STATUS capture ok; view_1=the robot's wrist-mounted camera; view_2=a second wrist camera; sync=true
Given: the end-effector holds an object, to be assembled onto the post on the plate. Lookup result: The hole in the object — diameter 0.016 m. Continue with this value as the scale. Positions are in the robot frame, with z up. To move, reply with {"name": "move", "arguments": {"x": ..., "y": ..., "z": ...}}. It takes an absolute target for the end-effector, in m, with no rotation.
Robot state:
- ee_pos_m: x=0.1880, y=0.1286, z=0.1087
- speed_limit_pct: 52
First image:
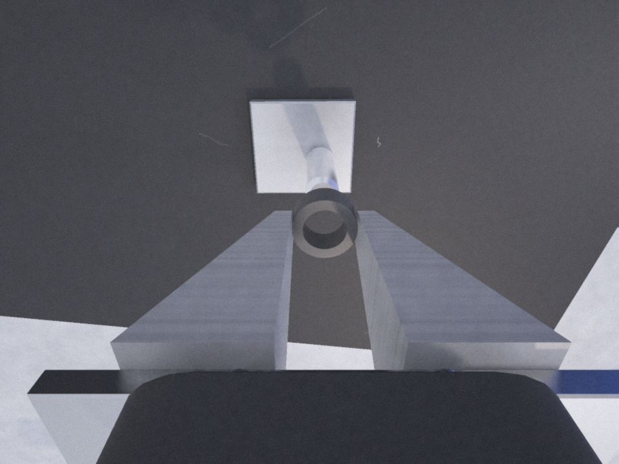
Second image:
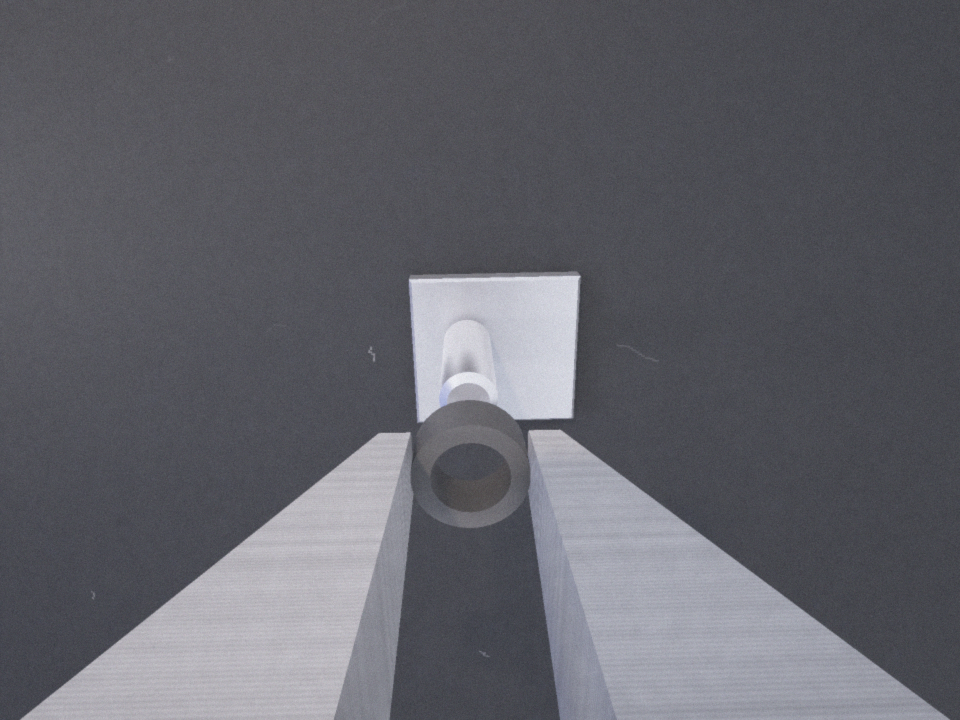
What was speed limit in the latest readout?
52%
